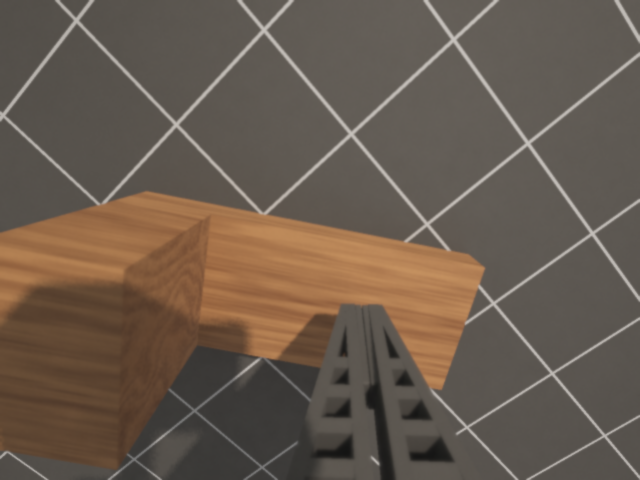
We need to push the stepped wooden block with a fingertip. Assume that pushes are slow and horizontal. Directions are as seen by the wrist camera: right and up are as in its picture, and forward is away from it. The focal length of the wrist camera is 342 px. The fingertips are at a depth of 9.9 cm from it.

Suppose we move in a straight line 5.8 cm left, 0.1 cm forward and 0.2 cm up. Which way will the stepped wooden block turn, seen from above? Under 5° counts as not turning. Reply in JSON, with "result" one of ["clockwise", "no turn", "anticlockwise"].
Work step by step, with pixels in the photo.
The push goes from (360, 316) to (162, 309).
In the photo, it goes mostly left.
The center of mass is at (229, 299). Projected to the push's height, it's at (222, 310).
The push's line passes through the center of mass.
Pushing left, through the center of mass, slides it with almost no turn.
Answer: {"result": "no turn"}
